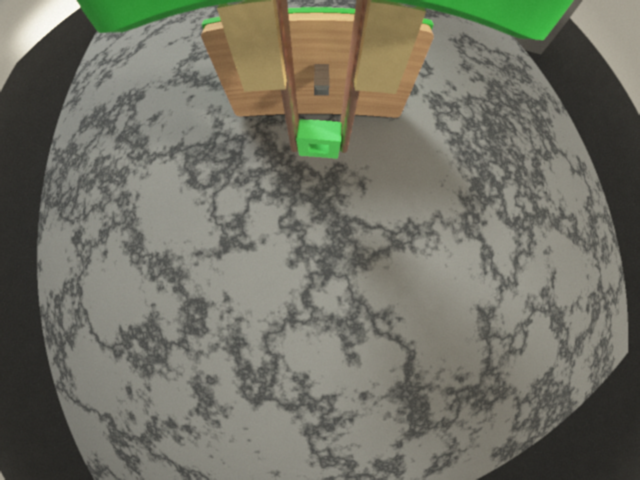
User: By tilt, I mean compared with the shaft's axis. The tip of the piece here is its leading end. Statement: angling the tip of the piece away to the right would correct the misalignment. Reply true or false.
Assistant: false
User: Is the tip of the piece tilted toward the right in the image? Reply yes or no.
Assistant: yes
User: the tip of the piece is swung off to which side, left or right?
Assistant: right
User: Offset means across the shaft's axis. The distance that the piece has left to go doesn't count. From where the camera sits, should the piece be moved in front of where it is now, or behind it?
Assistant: behind
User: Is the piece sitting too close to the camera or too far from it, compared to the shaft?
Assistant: Too close
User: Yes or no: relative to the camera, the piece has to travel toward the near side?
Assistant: No
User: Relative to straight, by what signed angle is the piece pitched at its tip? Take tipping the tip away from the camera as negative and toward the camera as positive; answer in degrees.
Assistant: +5°
